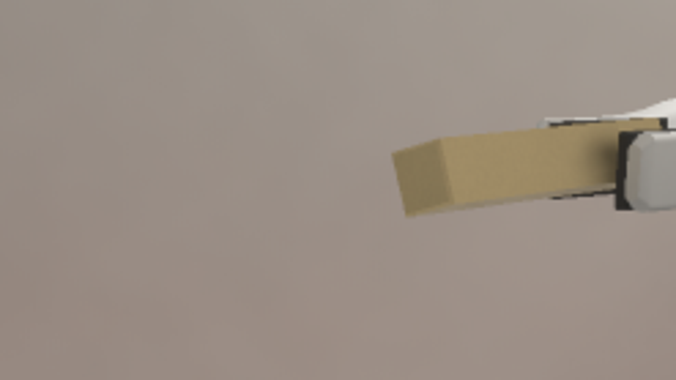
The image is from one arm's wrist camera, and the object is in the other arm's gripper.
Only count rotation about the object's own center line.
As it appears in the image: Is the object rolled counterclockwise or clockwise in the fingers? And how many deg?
Counterclockwise, 19°
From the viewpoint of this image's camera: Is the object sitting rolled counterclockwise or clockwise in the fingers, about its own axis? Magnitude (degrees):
Counterclockwise, 19°
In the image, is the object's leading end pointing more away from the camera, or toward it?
Toward
